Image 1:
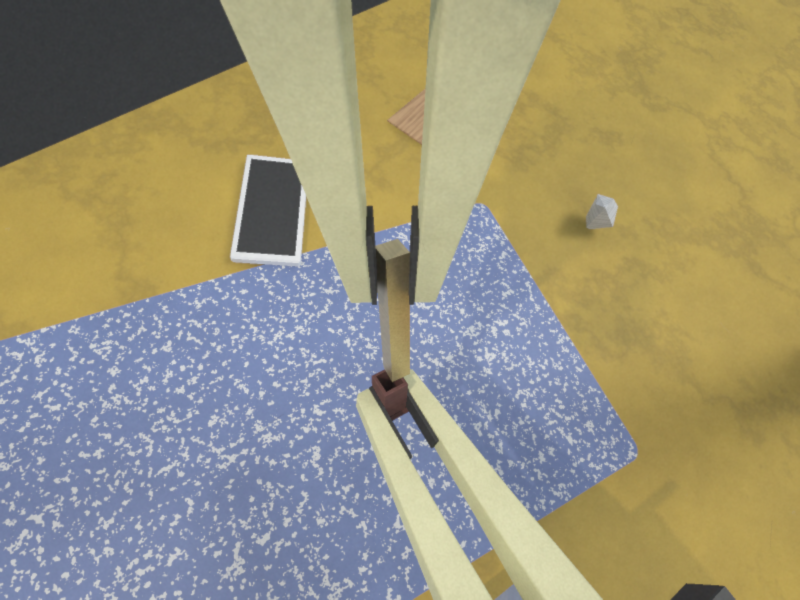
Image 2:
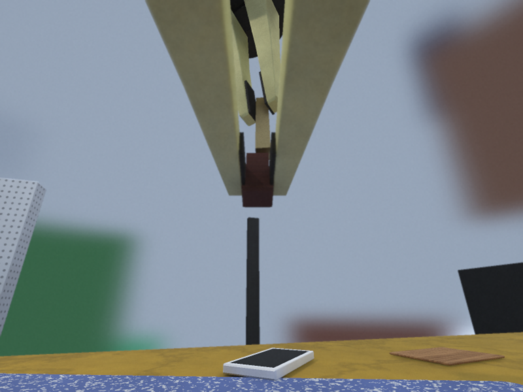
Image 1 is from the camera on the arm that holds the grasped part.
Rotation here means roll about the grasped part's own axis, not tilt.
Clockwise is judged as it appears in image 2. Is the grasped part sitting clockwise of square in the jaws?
Yes
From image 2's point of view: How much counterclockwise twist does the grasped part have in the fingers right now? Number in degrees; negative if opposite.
-26
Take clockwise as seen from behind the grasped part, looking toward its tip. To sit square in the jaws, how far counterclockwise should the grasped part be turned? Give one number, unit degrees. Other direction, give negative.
-26
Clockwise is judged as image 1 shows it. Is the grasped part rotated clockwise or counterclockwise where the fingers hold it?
Counterclockwise
